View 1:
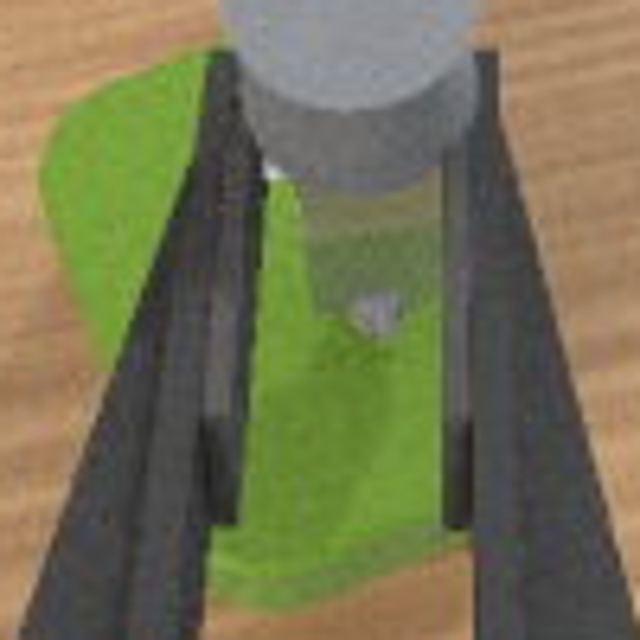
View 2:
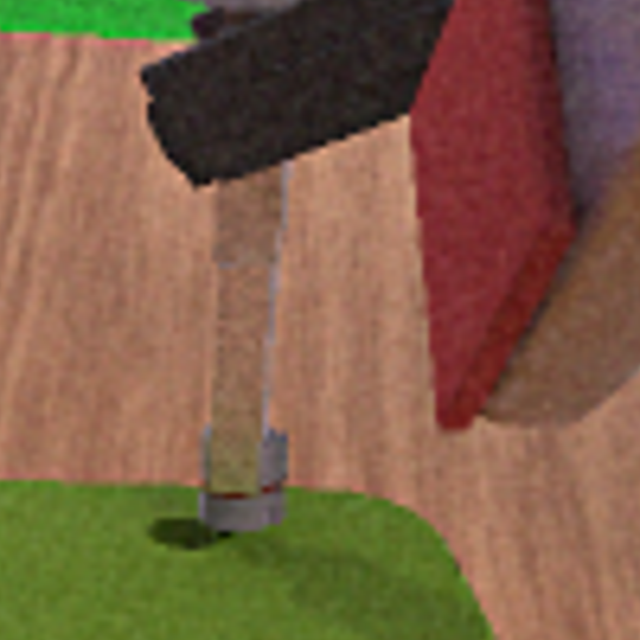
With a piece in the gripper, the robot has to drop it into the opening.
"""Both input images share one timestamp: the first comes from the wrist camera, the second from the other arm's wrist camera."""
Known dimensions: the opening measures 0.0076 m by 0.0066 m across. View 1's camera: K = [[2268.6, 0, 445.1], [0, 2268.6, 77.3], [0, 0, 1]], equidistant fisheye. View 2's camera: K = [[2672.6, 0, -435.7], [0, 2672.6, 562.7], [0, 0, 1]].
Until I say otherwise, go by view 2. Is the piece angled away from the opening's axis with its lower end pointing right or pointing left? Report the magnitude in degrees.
4 degrees right

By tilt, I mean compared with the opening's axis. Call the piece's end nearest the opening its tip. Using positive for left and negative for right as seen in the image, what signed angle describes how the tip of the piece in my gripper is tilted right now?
-4°

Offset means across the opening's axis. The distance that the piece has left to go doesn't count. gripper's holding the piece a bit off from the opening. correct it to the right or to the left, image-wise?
to the left

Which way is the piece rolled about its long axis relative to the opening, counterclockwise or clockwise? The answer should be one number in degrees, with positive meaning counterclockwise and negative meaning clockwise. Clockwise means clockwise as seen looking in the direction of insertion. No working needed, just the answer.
-14

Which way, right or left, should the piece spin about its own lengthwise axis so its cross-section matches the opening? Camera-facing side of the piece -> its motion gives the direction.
Right
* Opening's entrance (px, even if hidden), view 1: (361, 262)
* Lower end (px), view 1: (378, 300)
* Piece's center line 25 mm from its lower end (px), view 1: (370, 205)
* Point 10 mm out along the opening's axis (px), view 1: (362, 231)
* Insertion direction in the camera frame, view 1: [-0.04, 0.34, 0.94]
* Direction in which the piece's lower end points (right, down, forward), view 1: [0.00, 0.39, 0.92]
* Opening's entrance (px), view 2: (184, 533)
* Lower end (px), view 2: (234, 517)
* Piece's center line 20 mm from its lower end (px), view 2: (246, 309)
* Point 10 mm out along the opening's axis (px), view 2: (196, 430)
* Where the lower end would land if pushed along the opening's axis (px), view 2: (232, 535)
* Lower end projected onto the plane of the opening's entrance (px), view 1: (378, 305)
